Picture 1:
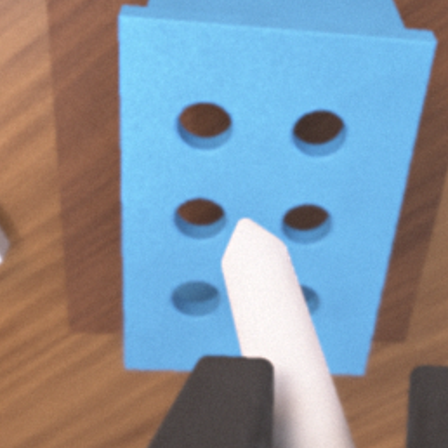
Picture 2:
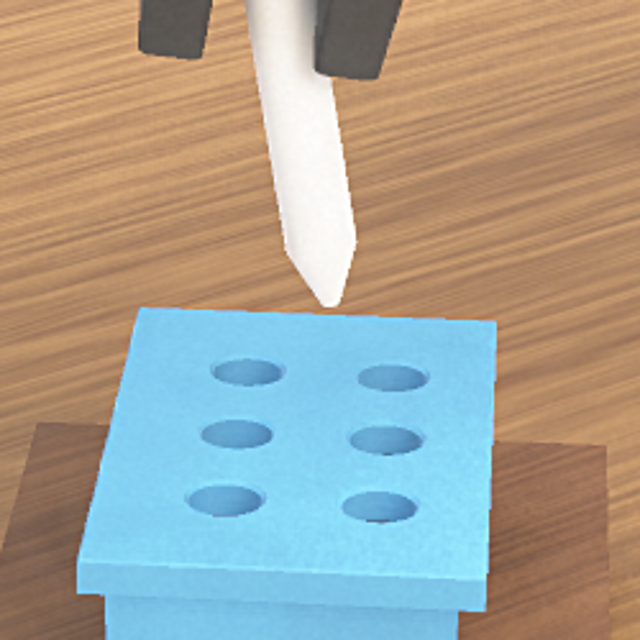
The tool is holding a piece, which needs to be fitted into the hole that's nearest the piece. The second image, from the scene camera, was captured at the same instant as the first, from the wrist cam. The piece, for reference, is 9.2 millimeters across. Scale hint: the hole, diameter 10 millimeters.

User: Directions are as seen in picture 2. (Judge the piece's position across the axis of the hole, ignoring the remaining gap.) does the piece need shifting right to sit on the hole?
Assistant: yes
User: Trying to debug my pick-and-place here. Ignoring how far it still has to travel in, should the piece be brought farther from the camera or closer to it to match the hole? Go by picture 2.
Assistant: Farther
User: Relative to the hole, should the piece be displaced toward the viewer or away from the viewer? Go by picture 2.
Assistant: Away from the viewer
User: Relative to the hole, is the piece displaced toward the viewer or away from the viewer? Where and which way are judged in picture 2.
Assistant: Toward the viewer
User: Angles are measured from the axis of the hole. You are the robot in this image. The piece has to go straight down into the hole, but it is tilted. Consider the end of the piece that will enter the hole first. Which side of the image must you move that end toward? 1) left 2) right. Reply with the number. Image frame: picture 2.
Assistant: 1
